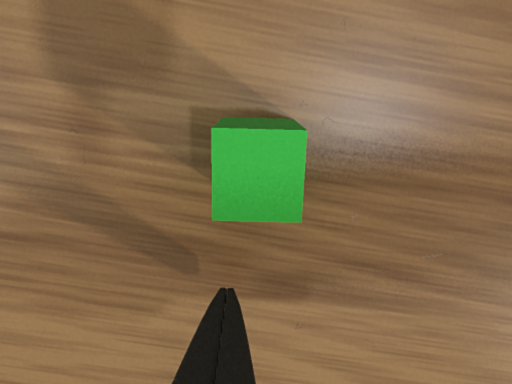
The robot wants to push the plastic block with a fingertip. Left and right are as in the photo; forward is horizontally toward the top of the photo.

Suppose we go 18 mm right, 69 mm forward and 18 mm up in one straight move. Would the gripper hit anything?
Yes.
